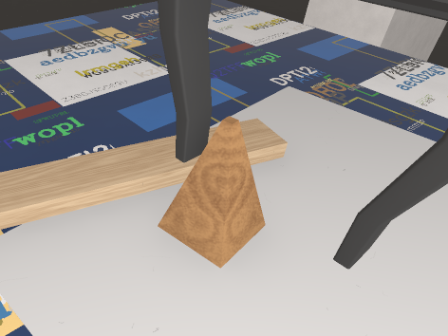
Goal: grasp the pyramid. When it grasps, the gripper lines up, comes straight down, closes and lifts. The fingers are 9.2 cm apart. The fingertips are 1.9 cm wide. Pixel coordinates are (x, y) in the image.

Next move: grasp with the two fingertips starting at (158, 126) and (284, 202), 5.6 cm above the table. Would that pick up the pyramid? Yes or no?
Yes
